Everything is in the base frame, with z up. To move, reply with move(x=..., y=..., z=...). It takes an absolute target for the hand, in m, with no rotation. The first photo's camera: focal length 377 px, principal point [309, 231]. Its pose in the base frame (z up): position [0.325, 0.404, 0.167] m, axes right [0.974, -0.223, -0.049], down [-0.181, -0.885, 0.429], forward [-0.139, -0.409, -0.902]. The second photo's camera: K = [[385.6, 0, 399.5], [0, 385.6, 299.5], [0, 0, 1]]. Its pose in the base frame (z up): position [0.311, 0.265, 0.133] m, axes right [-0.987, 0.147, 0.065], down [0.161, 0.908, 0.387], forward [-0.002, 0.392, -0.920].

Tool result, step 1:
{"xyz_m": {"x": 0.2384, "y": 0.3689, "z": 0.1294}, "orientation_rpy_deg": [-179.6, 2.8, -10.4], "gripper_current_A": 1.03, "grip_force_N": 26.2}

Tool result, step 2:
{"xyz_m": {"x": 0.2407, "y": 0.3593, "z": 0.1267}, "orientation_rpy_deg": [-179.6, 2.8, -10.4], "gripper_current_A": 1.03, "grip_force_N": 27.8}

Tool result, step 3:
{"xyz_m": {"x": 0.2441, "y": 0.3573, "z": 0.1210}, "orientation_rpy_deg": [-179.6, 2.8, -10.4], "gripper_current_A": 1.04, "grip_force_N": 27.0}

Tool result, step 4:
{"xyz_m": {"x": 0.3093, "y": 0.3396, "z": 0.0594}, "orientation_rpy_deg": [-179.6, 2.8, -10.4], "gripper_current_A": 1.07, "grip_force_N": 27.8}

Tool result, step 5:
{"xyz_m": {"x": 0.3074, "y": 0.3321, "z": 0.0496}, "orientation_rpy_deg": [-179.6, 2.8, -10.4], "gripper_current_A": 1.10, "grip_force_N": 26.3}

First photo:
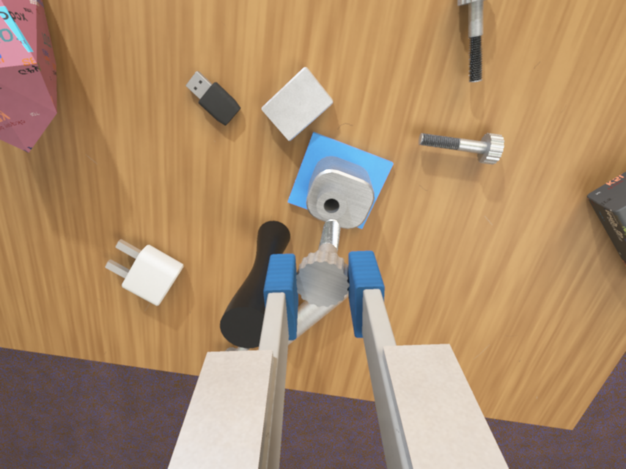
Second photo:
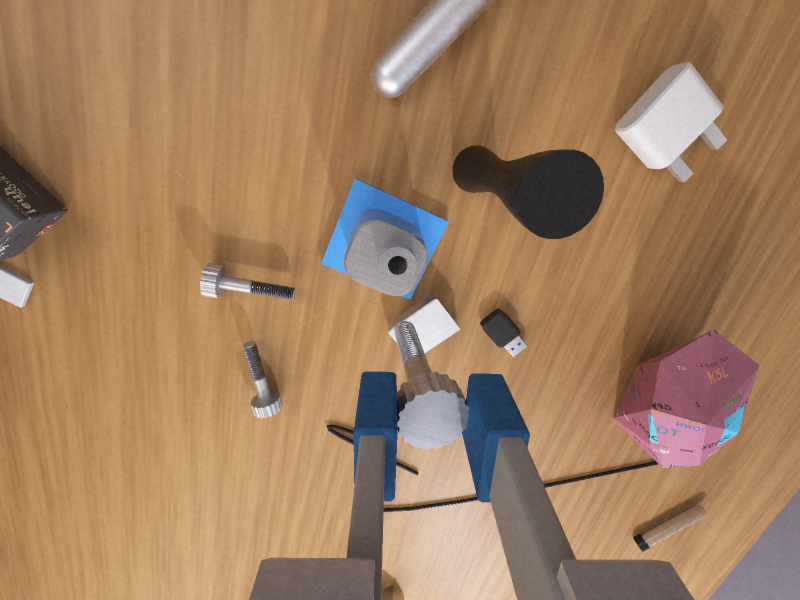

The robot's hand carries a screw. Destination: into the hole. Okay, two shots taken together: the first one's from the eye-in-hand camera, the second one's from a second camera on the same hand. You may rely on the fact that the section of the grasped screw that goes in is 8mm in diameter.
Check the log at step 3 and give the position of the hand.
{"x": 0.2441, "y": 0.3573, "z": 0.1210}
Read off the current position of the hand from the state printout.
{"x": 0.3074, "y": 0.3321, "z": 0.0496}
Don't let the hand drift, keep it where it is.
move(x=0.3074, y=0.3321, z=0.0496)
